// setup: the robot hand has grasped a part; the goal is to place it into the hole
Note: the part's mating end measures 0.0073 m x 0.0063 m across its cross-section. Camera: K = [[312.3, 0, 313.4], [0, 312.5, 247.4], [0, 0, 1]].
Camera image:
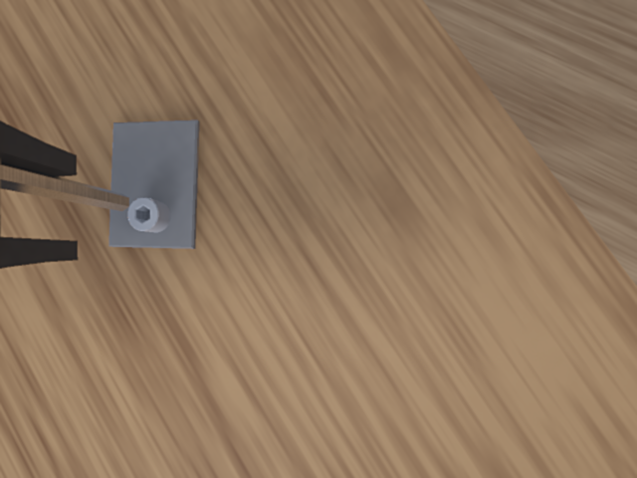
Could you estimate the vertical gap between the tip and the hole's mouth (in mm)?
16 mm

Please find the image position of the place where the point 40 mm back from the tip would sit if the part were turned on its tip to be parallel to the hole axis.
[19, 179]

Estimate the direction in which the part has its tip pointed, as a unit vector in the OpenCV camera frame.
[0.13, 0.02, 0.99]

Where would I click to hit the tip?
[123, 202]

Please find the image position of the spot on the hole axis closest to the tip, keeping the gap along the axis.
[116, 209]

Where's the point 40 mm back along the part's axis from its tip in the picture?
[19, 179]

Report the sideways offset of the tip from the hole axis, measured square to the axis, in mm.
4 mm
